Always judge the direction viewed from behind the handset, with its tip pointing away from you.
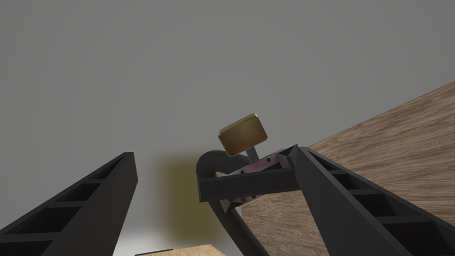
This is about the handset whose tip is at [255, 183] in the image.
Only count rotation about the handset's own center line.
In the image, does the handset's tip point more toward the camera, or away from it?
toward
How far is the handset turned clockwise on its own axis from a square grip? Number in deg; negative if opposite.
-18
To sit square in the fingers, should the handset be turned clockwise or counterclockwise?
clockwise
